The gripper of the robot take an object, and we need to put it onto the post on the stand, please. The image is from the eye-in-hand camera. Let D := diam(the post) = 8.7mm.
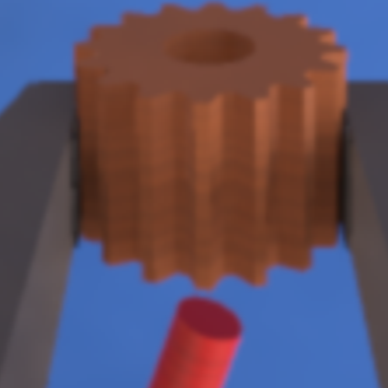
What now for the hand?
Swing the object's tail end 18° to the right and 5° further from the camera, pivoting on its leading end. Move the object 4.1 mm to the right. Then guide it straight on.
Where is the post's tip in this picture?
(209, 317)
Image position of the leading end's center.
(210, 214)
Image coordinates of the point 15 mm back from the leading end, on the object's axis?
(209, 102)
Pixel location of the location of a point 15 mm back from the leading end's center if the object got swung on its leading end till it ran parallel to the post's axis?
(248, 106)
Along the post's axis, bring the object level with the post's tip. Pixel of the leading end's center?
(180, 301)
